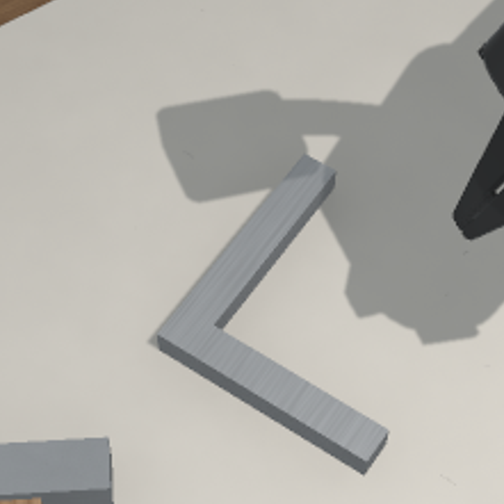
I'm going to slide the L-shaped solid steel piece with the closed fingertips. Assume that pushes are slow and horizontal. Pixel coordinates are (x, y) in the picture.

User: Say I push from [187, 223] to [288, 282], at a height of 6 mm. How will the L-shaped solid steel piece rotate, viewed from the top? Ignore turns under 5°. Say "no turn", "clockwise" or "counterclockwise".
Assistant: clockwise

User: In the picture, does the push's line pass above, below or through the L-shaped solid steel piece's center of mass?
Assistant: Above it

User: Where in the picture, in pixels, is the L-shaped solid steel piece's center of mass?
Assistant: [265, 317]

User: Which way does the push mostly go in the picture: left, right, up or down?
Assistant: right
